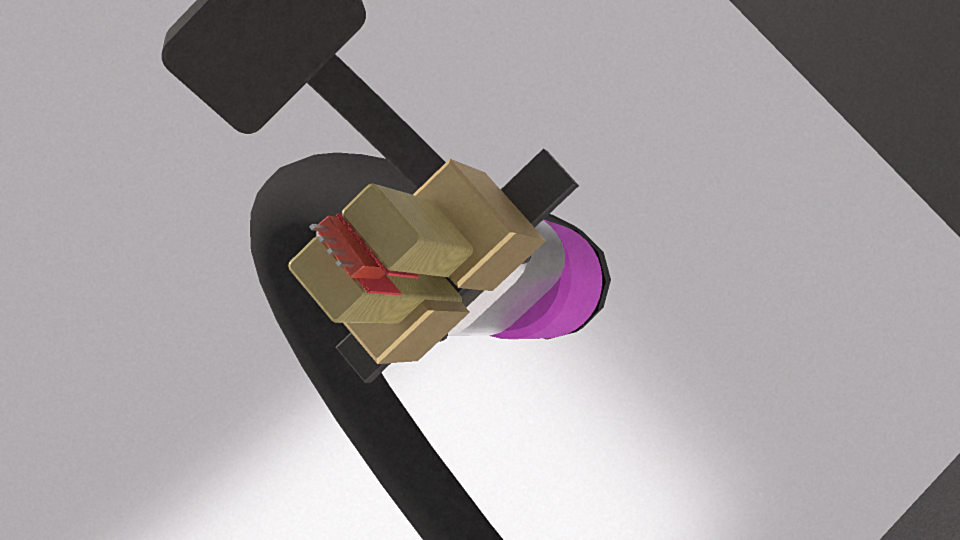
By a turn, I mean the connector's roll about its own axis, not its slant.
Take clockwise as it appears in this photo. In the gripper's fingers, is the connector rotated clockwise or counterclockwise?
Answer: clockwise
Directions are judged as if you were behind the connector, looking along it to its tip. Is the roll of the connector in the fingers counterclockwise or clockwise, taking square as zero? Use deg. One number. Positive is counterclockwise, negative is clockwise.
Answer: +5
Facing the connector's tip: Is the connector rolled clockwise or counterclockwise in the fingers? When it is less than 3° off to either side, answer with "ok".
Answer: clockwise
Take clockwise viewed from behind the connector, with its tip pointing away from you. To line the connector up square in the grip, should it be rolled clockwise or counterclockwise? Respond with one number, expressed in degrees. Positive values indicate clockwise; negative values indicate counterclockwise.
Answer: +5
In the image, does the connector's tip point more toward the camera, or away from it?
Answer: toward
